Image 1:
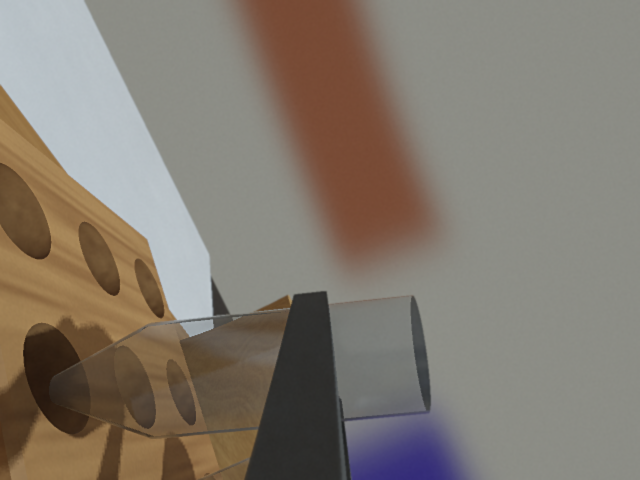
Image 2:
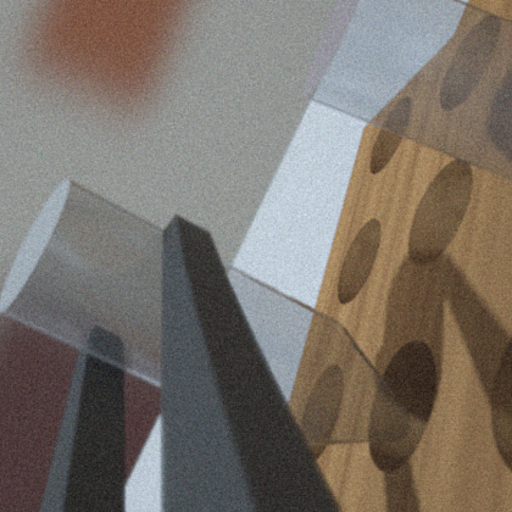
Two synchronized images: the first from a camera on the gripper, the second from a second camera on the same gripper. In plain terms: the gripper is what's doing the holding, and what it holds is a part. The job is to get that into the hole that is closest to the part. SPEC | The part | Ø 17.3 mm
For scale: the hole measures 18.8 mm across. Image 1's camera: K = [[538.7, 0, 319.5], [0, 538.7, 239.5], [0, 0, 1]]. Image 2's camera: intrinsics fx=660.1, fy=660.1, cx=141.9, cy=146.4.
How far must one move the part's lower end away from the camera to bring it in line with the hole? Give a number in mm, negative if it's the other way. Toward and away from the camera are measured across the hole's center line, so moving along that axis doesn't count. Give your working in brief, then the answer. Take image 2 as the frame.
Image 2: tip at [398, 424], hole at [400, 403]
Image 1: tip at [56, 389], hole at [59, 377]
Let g be the gap along the axis, d the offset away from image 2's camera, and s the offset downward in image 2
s ≈ 2.7 mm
In image 2 it looks -0.6 mm out along the axis: 0.92 g + 0.4 d - 0.01 s = -0.6
In image 1 it looks 1.6 mm across the axis (down is positive): -0.88 d - 0.47 s = 1.6
Solving: g = 0.8 mm, d = -3.3 mm
Final answer: +3.3
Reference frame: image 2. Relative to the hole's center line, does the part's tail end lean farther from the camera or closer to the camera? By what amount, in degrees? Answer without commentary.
17° closer
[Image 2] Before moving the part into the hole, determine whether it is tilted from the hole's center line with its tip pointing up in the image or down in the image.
Down
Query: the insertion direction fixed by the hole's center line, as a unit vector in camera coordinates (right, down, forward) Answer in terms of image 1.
[-0.92, 0.38, -0.05]
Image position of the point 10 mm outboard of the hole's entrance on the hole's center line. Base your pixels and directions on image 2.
[333, 375]
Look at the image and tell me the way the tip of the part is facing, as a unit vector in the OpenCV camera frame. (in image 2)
[0.85, 0.47, 0.22]
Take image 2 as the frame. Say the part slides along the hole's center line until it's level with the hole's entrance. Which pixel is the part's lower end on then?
[404, 426]
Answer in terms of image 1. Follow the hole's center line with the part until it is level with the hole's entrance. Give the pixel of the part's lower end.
[51, 391]
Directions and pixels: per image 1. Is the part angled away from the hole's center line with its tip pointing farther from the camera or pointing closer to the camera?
Farther
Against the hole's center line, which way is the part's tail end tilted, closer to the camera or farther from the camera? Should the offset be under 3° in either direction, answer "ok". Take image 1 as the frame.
Closer
